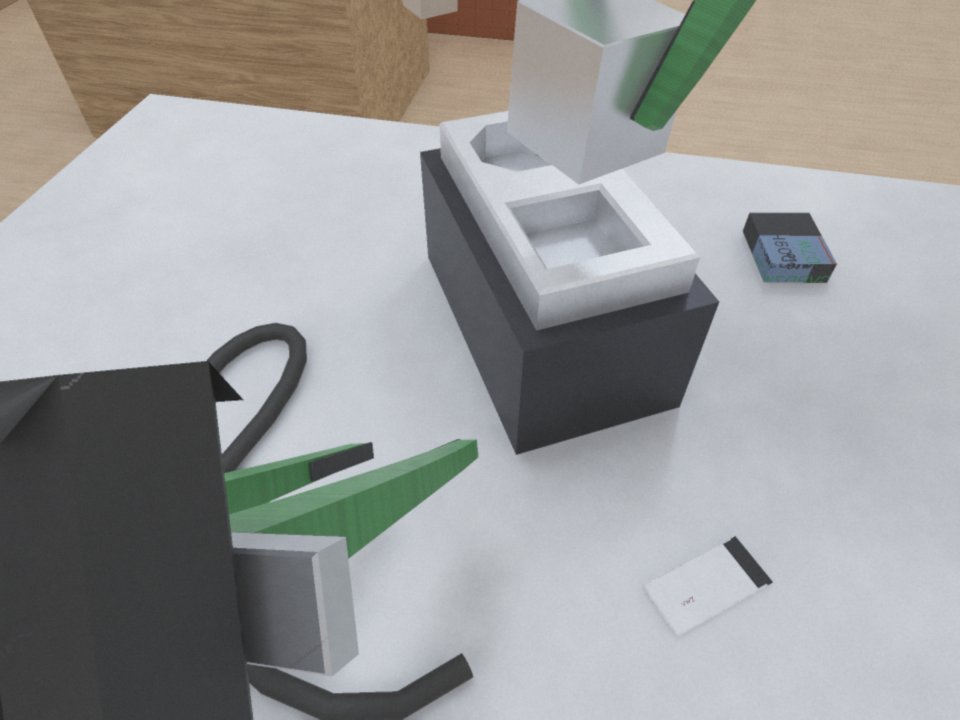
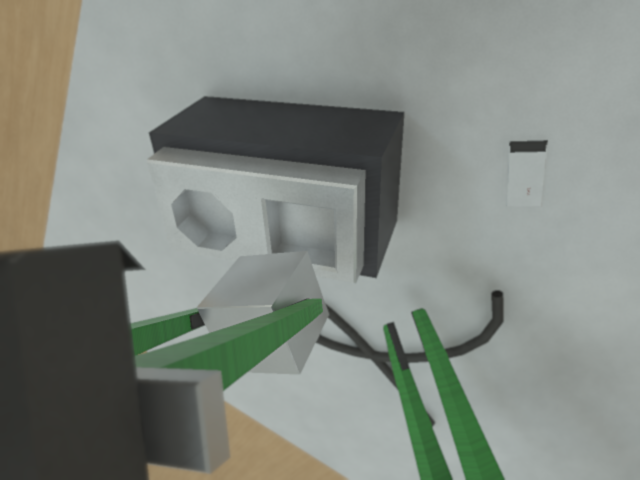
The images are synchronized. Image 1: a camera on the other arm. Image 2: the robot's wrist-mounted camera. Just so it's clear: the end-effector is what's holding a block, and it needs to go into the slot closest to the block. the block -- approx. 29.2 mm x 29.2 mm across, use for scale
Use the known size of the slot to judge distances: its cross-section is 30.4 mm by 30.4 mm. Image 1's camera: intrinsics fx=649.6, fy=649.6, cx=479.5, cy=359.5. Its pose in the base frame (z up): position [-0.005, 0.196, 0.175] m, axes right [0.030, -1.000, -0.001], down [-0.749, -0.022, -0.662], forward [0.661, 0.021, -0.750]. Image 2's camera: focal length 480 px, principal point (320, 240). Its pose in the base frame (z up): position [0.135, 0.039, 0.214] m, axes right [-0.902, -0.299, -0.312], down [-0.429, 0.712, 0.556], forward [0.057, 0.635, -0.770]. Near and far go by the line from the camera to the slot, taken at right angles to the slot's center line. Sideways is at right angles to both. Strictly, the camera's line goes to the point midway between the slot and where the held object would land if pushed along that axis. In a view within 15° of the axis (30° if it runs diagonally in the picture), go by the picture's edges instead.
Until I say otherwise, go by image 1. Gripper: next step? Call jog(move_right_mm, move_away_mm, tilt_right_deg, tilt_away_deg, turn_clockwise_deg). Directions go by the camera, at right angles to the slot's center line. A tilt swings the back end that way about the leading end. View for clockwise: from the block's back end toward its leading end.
jog(0.4, 5.0, -2, -2, 16)
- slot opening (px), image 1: (575, 223)
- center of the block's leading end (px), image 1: (584, 143)
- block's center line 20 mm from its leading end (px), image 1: (598, 66)
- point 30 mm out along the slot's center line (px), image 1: (587, 130)
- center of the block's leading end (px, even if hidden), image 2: (284, 284)
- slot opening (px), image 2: (299, 236)
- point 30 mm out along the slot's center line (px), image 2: (273, 279)
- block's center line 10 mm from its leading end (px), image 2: (274, 300)
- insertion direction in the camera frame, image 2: [0.31, -0.56, 0.77]
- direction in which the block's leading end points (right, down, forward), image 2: [0.32, -0.51, 0.80]
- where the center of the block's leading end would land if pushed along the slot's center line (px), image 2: (309, 243)
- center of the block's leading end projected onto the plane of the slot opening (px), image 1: (572, 233)

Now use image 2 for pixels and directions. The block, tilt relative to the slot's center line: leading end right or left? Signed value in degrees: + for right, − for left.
1.9

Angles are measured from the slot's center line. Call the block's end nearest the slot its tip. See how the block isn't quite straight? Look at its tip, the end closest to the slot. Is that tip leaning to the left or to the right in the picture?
Right

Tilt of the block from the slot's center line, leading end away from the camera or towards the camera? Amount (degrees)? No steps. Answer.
2.5° away

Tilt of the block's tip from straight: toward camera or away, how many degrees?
Away, 2.5°
